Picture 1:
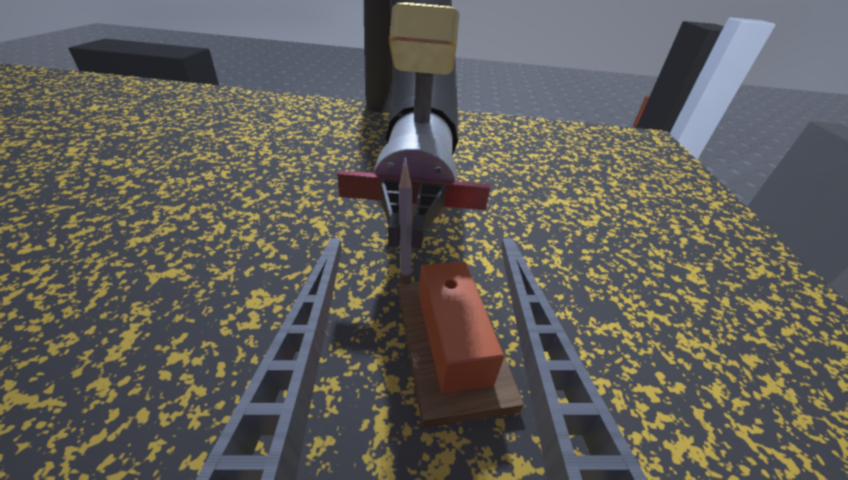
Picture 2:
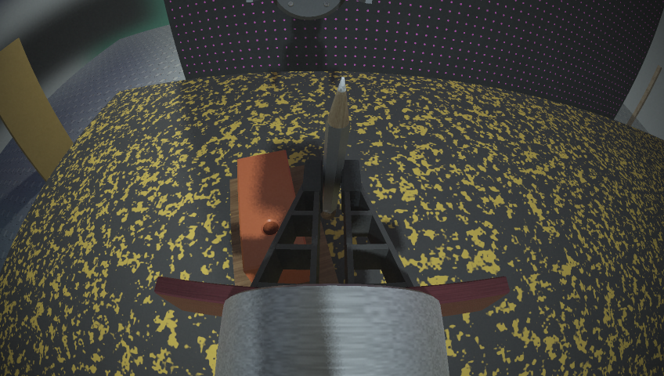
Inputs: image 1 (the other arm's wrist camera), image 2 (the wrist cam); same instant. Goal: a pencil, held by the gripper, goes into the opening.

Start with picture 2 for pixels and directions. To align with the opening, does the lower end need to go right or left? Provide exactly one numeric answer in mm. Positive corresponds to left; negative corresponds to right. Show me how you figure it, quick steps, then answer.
Lower end at (327, 213), opening at (270, 227)
Gap along the axis ≈ 3.8 mm
Pushed straight in, it lands at (327, 217)
Its miss has a component of 58.5 px right
Scale that way ≈ 1.87 px/mm
Offset = 58.5 / 1.87 = 31.3 mm
So: 31.3
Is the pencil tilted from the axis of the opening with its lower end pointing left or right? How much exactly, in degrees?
1 deg left
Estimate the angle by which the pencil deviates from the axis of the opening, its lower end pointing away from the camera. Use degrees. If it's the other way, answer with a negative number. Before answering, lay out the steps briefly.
Lower end at (327, 213)
50 mm back along its center line: (334, 156)
If it were straight, that would be at (326, 139)
The difference has a component of 15.9 px closer to the camera
At about 1.81 px/mm, that's 15.9 / 1.81 = 8.8 mm
Its rear end leans asin(8.8 / 50) = 10° that way, so its lower end points farther from the camera
So: 10
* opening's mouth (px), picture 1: (450, 283)
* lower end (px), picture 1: (406, 282)
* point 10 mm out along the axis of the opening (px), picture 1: (452, 273)
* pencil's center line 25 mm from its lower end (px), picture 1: (405, 250)
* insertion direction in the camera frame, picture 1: [-0.06, 0.78, 0.62]
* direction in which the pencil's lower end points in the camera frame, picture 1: [-0.01, 0.88, 0.48]
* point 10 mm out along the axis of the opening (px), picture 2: (266, 216)
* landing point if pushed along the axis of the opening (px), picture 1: (405, 286)
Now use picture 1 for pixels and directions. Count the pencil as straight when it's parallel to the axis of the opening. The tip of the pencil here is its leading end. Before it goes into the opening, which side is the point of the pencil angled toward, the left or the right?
It's angled toward the right.
